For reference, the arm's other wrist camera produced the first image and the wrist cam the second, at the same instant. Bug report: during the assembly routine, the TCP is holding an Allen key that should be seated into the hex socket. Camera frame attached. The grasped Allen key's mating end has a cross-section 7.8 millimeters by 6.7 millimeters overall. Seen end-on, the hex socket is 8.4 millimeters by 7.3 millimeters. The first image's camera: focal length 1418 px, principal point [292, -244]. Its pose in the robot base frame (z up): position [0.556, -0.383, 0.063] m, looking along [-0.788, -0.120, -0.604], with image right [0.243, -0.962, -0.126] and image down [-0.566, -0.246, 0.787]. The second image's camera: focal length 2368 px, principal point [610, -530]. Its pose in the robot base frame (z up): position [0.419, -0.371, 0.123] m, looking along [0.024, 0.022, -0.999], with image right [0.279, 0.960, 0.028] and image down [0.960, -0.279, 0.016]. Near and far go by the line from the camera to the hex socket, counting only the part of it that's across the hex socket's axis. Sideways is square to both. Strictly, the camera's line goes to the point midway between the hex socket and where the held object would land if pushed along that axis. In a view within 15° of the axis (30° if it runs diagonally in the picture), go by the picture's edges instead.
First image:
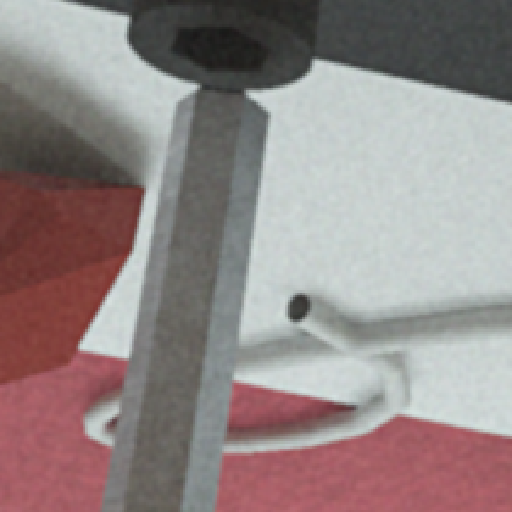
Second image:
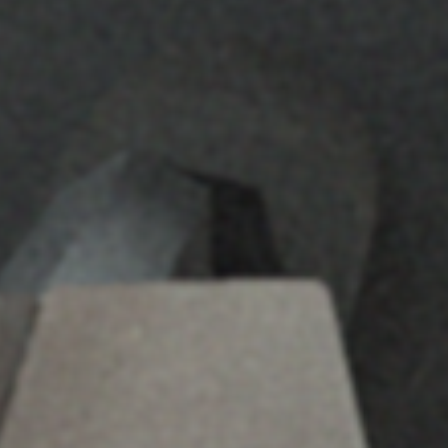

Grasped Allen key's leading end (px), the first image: [223, 103]
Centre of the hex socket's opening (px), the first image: [219, 50]
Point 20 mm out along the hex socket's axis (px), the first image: [176, 302]
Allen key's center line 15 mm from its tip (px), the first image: [193, 291]
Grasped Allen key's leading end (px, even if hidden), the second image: [136, 230]
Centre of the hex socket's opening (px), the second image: [195, 256]
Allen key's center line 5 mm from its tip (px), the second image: [115, 269]
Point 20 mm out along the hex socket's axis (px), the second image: [117, 441]
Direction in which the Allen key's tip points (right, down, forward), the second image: [-0.02, 0.00, 1.00]
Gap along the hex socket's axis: 3 mm
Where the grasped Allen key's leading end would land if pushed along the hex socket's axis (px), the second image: [148, 208]
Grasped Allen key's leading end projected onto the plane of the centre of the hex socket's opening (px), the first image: [229, 67]
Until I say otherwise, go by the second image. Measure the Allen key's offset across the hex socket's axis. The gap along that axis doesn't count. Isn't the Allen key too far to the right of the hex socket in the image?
No
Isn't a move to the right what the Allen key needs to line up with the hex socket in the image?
Yes
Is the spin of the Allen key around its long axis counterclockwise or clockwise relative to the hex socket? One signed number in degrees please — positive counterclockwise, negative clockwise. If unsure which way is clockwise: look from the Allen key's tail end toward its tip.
-15
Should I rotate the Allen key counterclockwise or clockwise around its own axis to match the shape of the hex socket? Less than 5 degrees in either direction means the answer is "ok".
Counterclockwise
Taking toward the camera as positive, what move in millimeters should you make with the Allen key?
-1 mm
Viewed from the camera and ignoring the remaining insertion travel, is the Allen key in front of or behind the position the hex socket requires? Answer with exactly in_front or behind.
in_front
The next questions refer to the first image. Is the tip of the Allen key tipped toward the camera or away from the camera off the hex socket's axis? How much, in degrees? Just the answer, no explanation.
Toward, 1 degree
